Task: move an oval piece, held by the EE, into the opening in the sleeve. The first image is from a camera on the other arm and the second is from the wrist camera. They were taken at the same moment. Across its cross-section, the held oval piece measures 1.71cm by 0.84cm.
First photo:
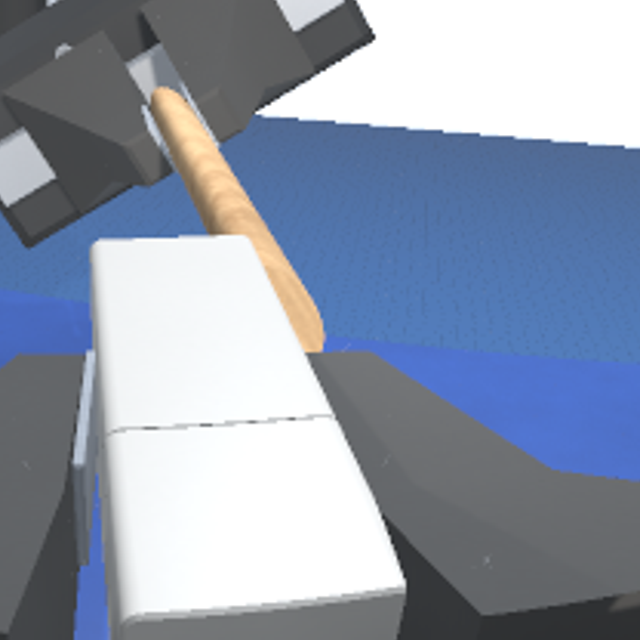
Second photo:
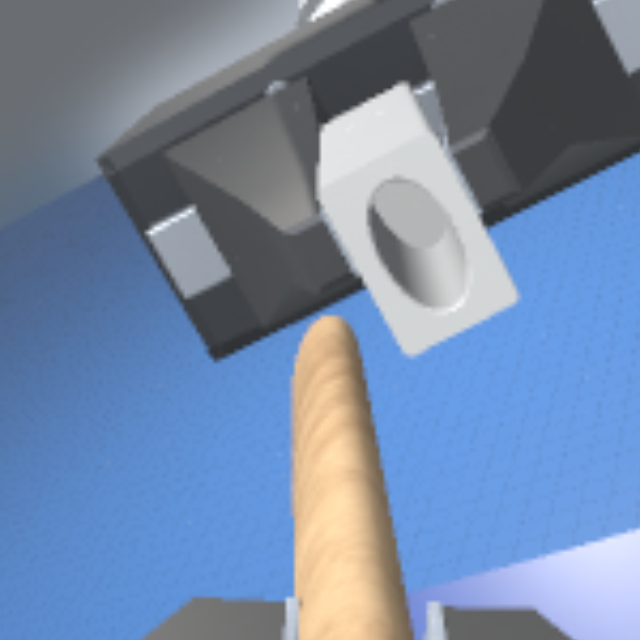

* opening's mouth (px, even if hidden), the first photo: (170, 345)
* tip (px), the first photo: (284, 316)
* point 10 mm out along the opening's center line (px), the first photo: (161, 304)
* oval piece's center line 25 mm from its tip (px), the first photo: (241, 238)
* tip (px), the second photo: (327, 383)
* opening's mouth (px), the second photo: (419, 246)
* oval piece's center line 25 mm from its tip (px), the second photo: (334, 456)
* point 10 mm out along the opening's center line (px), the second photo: (425, 266)
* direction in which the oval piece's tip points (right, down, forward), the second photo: [-0.01, -0.20, 0.98]
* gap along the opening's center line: 16.0 mm
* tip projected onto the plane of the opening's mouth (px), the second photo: (328, 341)
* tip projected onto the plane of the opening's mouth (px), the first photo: (314, 380)
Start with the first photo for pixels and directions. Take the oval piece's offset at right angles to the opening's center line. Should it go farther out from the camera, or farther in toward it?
Farther in toward the camera, 10.8 mm.
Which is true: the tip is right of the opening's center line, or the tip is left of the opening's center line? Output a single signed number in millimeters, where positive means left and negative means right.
-13.9
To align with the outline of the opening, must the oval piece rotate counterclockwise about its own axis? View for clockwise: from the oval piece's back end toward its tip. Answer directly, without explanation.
yes
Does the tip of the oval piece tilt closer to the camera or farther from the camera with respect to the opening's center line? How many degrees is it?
2° farther
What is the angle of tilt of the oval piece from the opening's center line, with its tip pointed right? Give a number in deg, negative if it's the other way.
2
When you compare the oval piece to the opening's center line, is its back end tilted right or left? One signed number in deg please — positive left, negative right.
2
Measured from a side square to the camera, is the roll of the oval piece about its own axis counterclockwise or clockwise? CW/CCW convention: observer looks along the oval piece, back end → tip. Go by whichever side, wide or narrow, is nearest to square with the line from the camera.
clockwise
